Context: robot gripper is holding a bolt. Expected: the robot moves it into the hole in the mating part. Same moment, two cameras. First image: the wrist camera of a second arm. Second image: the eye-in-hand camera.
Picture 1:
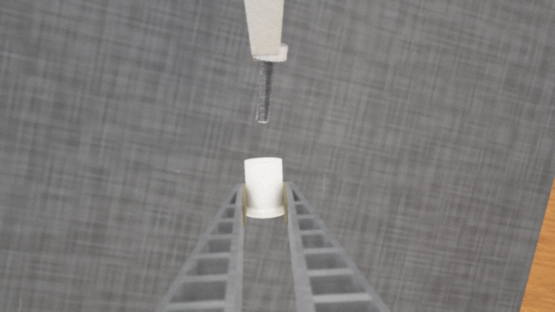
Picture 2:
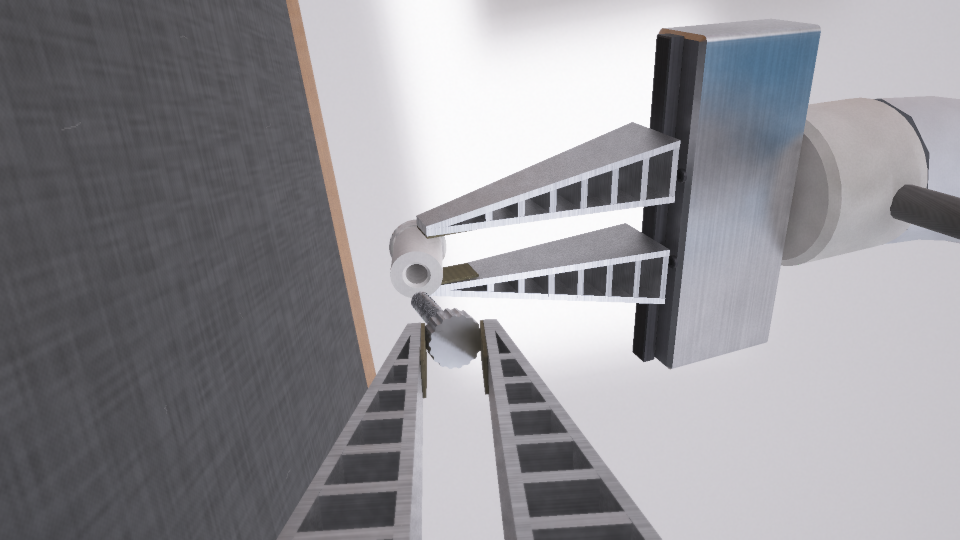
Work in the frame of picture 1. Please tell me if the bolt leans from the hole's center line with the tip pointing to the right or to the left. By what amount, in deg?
8 deg left
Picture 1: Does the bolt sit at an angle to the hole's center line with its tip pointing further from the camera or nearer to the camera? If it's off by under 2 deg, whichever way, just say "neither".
Further
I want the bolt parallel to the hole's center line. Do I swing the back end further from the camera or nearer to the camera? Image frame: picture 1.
Further
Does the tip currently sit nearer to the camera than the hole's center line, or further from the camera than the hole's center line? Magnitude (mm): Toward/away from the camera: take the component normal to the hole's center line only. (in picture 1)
1.6 mm nearer
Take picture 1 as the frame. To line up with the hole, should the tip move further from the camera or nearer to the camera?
Further
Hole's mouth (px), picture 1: (263, 160)
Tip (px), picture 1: (262, 120)
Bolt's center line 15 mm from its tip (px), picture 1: (265, 87)
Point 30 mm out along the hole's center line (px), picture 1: (260, 92)
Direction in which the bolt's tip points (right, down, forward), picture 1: [-0.11, 0.91, 0.39]
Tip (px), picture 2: (420, 300)
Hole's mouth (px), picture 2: (416, 275)
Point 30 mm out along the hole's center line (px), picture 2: (414, 323)
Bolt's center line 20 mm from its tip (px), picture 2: (440, 324)
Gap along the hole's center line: 17.7 mm
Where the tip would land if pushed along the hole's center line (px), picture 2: (421, 274)
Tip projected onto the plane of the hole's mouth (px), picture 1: (264, 160)
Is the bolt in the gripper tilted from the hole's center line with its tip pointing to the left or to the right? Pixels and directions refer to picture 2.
Left
